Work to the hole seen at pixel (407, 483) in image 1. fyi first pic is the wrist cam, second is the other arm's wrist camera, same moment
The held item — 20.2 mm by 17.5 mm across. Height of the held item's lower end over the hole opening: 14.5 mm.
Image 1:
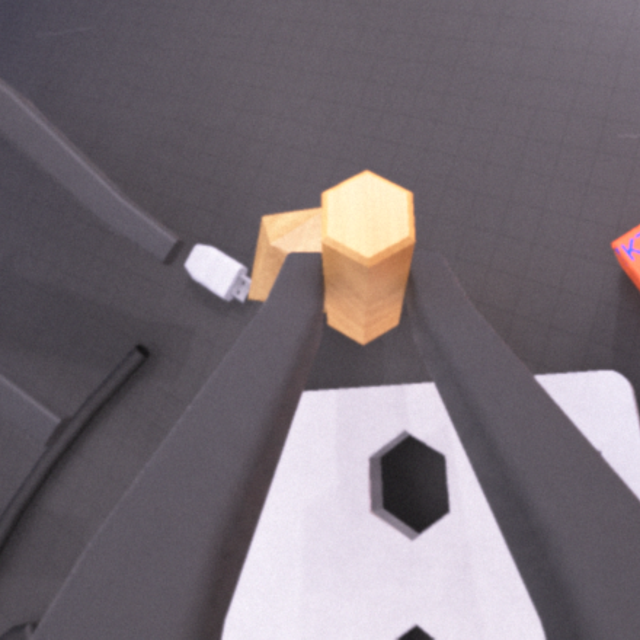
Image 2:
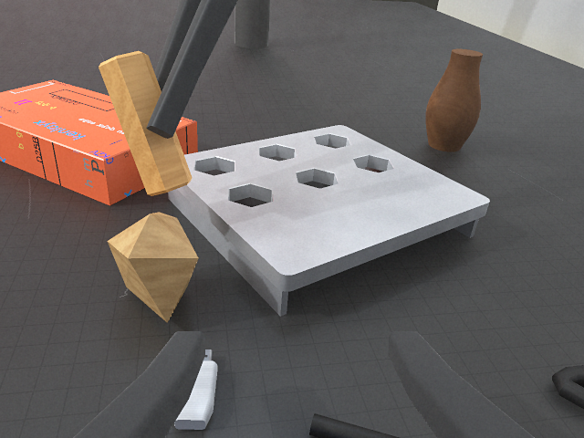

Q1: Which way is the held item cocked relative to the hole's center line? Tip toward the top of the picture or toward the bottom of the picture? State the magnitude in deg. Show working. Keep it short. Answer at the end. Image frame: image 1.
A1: Tip at [362, 305]
50 mm back along its center line: [367, 222]
If it were straight, that would be at [255, 265]
The difference has a component of 51.9 px toward the top of the picture
At about 5.17 px/mm, that's 51.9 / 5.17 = 10.0 mm
Its back end leans asin(10.0 / 50) = 12° that way, so its tip points toward the bottom of the picture
So: 12° down
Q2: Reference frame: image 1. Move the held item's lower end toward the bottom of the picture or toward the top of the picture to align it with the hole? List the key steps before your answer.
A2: Tip at [362, 305], hole at [407, 483]
Gap along the axis ≈ 14.5 mm
Pushed straight in, it lands at [384, 314]
Its miss has a component of 164.9 px toward the top of the picture
Scale that way ≈ 4.18 px/mm
Offset = 164.9 / 4.18 = 39.4 mm
So: Down
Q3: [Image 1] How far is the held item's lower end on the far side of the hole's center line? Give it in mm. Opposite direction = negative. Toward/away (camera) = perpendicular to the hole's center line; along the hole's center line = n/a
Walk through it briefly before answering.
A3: Image 1: tip at [362, 305], hole at [407, 483]
Image 2: tip at [171, 188], hole at [250, 194]
Let g be the gap along the axis, d the offset away from image 1's camera, and s the offset downward in image 1
s ≈ -39.5 mm
In image 1 it looks 3.6 mm out along the axis: 0.37 g + 0.89 d + 0.27 s = 3.6
In image 2 it looks 1.2 mm out along the axis: 0.88 g - 0.44 d + 0.18 s = 1.2
Solving: g = 14.5 mm, d = 10.0 mm
So: 10.0
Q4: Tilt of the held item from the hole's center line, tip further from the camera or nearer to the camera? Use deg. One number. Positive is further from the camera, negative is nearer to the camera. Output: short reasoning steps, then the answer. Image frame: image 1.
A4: Tip at [362, 305]
50 mm back along its center line: [367, 222]
If it were straight, that would be at [255, 265]
The difference has a component of 91.2 px nearer to the camera
At about 4.47 px/mm, that's 91.2 / 4.47 = 20.4 mm
Its back end leans asin(20.4 / 50) = 24° that way, so its tip points further from the camera
So: 24
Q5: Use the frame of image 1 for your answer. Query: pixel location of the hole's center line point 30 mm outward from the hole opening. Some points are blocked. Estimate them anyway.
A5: [354, 492]
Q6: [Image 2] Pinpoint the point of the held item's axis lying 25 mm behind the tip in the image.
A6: [149, 129]
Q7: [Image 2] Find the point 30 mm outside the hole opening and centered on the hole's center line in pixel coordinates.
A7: [252, 134]
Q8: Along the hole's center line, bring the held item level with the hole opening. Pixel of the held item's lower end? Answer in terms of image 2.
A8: [173, 219]
